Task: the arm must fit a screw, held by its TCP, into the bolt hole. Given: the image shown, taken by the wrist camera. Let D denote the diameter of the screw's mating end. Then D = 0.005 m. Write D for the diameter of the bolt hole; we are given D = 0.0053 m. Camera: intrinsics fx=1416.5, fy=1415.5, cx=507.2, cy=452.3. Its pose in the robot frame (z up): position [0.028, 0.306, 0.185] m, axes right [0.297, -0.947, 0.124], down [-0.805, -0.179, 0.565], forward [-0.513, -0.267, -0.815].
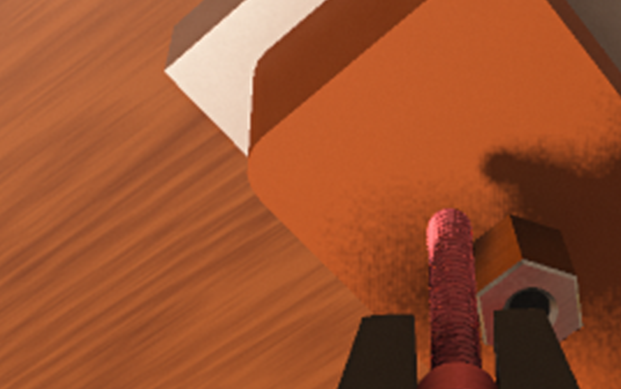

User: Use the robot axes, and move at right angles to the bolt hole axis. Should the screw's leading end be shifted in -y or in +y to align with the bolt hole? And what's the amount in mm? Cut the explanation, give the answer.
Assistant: 14 mm -y
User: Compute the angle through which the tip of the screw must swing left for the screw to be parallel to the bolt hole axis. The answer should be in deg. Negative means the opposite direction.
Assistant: 4
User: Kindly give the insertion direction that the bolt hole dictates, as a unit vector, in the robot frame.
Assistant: [0.00, 0.00, -1.00]
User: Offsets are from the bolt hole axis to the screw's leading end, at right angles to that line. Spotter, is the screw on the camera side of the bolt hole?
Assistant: Yes
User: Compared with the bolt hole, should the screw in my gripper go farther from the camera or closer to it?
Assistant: It should go farther from the camera.
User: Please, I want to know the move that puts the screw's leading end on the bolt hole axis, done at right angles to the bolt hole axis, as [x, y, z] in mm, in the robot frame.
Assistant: [-11.8, -14.4, 0.0]
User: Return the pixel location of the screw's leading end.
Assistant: [449, 227]
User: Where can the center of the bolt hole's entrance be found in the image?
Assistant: [530, 312]
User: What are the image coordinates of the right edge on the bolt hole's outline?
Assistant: [551, 307]
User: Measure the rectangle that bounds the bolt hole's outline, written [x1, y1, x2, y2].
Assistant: [508, 293, 551, 331]
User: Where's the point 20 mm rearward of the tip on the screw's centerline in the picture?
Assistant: [453, 317]
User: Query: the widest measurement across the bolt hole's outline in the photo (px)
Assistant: 43
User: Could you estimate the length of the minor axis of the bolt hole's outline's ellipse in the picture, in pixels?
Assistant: 37
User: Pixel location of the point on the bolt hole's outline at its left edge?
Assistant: [509, 317]
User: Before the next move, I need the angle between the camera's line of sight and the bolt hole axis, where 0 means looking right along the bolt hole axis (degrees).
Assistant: 30
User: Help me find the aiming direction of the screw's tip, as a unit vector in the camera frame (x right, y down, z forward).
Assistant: [-0.05, -0.58, 0.81]
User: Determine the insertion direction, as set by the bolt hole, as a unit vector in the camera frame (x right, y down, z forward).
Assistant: [-0.12, -0.57, 0.82]
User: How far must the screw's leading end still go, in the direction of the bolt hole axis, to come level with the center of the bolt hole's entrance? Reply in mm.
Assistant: 7 mm
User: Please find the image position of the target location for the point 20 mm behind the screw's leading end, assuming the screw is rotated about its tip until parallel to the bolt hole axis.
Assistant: [467, 314]
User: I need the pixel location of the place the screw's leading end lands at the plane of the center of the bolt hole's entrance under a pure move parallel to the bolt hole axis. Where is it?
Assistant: [444, 199]
